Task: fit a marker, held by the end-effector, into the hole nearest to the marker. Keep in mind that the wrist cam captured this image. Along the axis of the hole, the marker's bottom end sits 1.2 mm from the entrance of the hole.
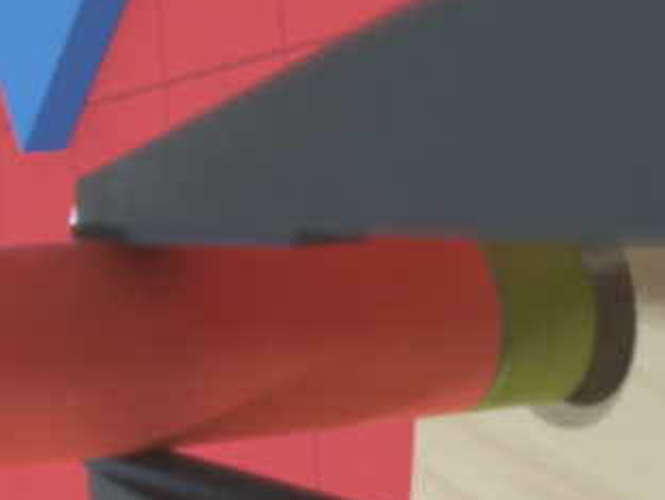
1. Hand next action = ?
It's lined up and straight, so guide it straight in.
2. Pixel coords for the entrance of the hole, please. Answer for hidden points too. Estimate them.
(555, 304)
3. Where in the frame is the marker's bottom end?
(544, 306)
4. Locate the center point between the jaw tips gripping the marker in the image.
(106, 341)
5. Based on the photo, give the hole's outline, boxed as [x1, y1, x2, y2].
[495, 201, 622, 408]
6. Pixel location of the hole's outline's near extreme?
(621, 298)
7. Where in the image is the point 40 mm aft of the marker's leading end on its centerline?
(84, 348)
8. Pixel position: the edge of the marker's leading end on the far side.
(497, 310)
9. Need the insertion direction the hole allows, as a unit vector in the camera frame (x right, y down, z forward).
[0.91, -0.01, 0.42]
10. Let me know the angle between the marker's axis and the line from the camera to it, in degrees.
54°
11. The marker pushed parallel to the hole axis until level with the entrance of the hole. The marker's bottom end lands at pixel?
(557, 304)
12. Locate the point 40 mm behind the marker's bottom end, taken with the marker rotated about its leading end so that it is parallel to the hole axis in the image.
(86, 348)
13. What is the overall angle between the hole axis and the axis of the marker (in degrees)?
0°
